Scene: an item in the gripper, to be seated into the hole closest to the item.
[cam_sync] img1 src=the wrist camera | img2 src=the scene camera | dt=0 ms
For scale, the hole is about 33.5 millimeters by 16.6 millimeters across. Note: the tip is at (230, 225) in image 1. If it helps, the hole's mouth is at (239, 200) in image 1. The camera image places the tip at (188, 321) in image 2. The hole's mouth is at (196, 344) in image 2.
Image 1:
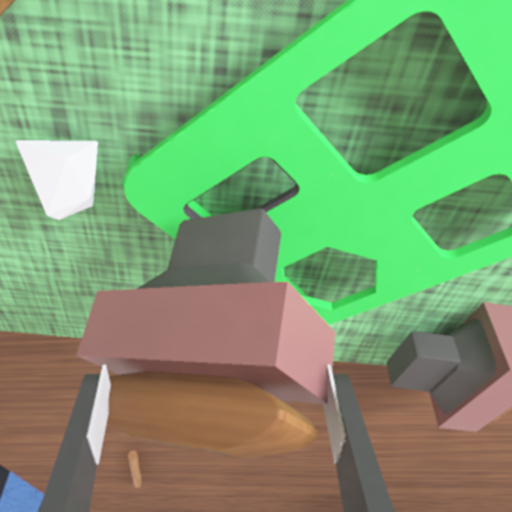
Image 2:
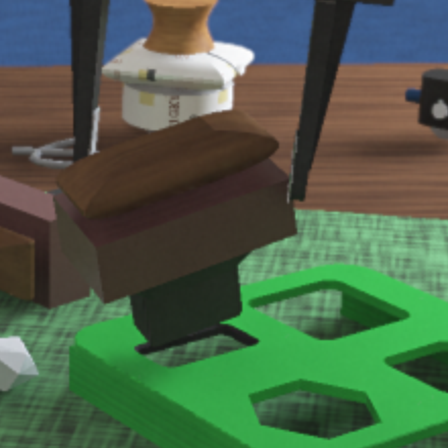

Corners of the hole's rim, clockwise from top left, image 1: (182, 209), (266, 155), (300, 190), (217, 237)
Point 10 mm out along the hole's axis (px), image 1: (238, 223)
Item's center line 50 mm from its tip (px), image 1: (193, 398)
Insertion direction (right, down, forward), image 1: [0.07, -0.70, 0.71]
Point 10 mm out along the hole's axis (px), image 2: (198, 312)
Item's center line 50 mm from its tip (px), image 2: (168, 172)
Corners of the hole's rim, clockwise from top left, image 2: (133, 347), (224, 323), (260, 341), (168, 367)
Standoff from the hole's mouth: 8.3 mm
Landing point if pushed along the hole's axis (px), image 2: (187, 347)
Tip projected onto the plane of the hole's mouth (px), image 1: (231, 205)

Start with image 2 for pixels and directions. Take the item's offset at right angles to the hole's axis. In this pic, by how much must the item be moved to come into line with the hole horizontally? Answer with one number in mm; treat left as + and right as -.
-2.6 mm

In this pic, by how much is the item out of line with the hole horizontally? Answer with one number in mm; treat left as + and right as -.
+2.6 mm

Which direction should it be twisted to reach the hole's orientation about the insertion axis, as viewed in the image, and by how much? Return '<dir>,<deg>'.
counterclockwise,13

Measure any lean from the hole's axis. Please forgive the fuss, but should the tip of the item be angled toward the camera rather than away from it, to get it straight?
Yes

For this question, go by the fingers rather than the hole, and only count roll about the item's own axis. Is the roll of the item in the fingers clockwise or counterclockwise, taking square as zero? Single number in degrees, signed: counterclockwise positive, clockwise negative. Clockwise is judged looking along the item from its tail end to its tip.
31

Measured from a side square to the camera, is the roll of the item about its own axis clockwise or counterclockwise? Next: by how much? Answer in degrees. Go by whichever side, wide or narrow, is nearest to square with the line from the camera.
Counterclockwise, 21°

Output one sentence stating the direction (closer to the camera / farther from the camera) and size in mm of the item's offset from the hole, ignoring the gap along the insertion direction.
The item is 2.5 mm closer to the camera.

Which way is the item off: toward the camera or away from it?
Toward the camera, 2.5 mm.

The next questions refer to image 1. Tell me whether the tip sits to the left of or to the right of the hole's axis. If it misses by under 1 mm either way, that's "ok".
Left

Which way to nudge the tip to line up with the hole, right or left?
Right
